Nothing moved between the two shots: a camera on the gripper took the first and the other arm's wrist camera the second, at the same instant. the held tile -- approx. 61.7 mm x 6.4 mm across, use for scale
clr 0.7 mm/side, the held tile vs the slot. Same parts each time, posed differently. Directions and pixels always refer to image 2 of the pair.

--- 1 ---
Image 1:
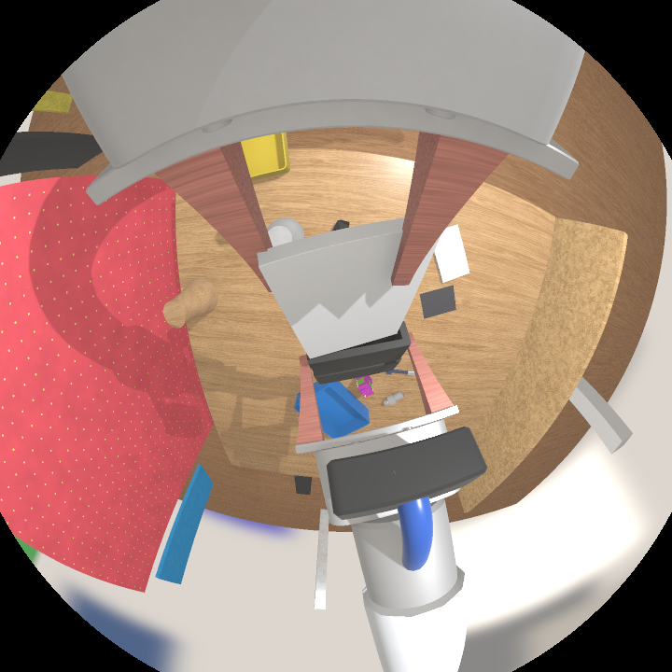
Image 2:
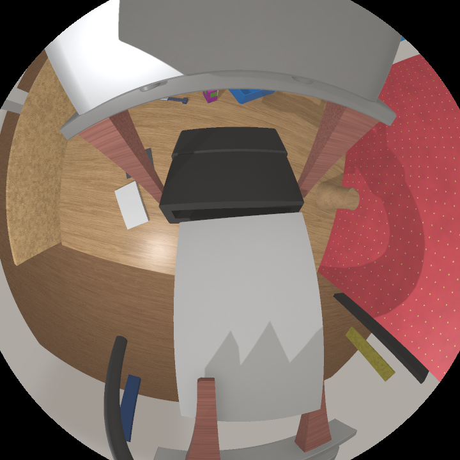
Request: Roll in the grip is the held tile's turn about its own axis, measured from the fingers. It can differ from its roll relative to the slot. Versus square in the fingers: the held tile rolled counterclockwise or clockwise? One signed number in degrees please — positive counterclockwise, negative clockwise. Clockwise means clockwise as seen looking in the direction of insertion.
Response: +14
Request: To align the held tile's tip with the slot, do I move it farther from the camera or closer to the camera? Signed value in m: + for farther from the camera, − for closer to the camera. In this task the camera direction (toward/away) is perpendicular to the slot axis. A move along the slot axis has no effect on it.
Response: +0.001
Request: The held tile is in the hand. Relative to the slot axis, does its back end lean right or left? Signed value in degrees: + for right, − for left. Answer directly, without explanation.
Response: 0
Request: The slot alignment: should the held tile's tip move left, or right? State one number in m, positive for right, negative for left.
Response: -0.004
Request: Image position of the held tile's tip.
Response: [241, 219]
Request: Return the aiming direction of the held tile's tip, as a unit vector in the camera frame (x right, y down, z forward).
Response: [-0.04, -0.89, 0.46]

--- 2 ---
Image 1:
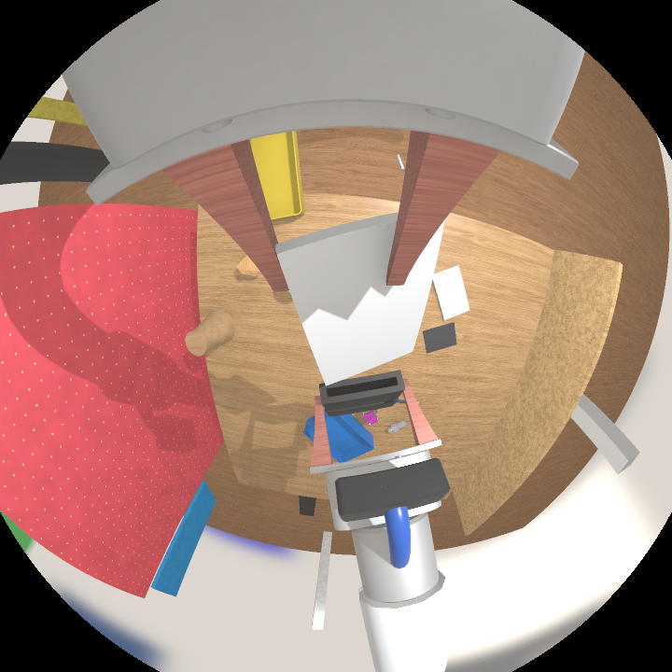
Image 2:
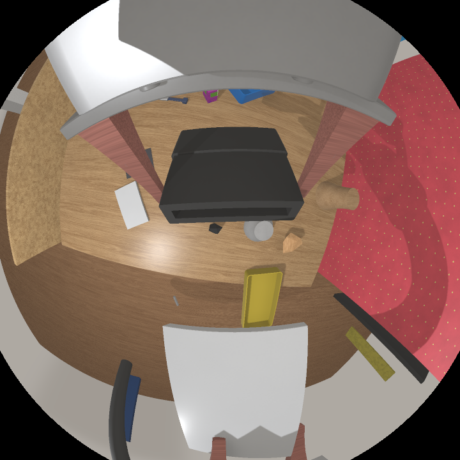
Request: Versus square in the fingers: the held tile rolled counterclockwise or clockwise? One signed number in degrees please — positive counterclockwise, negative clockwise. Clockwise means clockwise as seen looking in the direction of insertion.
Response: +18
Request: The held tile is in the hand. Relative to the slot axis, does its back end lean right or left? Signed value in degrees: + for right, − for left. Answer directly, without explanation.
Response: +1
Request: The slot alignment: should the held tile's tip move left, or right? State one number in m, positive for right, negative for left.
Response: +0.003
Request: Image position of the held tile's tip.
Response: [230, 329]
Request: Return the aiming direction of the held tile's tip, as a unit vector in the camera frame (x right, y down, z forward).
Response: [-0.05, -0.94, 0.33]

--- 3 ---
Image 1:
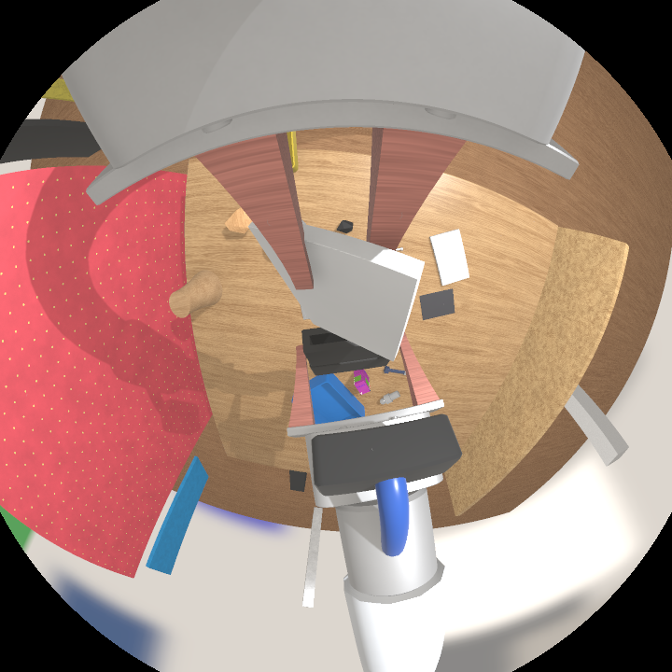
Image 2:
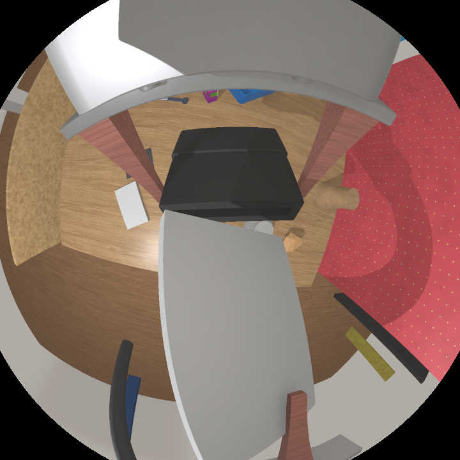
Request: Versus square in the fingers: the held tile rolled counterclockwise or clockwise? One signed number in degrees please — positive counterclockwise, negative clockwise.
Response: -31
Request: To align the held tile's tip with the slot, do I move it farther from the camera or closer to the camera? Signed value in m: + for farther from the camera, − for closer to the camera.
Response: +0.008
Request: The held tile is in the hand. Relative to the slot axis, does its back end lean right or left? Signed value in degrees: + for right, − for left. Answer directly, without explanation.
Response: +7
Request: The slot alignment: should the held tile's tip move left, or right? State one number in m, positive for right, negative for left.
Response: 0.000
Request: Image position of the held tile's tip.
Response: [233, 229]
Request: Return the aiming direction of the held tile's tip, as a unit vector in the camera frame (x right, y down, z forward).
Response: [-0.16, -0.87, 0.47]

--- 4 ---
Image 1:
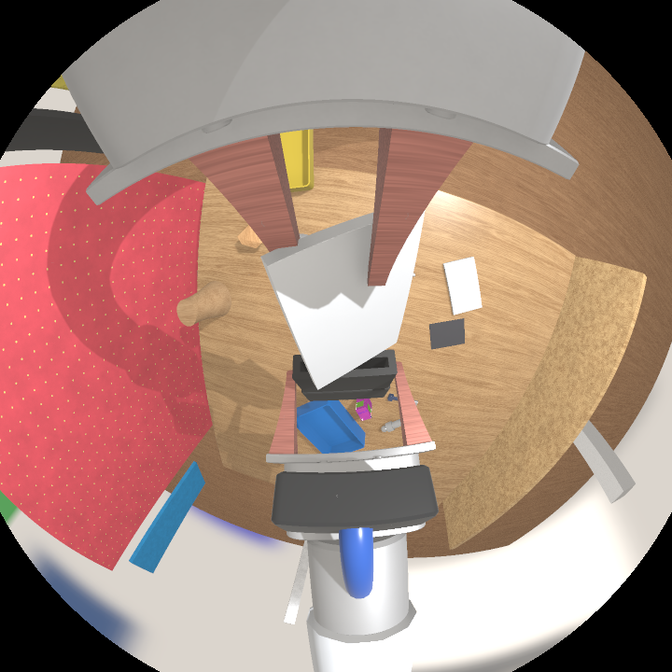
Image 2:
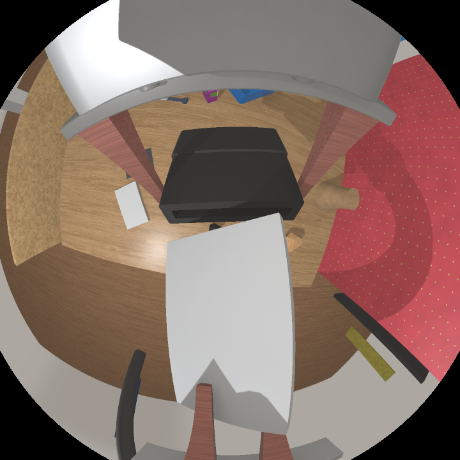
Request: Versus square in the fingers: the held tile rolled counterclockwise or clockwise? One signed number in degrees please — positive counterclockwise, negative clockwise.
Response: +29
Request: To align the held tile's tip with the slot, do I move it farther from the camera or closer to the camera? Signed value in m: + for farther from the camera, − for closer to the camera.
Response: +0.003
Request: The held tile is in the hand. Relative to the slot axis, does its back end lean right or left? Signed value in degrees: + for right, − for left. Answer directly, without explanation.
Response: +1
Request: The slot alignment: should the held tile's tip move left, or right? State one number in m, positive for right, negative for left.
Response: +0.008
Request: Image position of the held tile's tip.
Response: [215, 232]
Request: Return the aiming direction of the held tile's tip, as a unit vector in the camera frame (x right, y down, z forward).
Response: [-0.05, -0.93, 0.36]
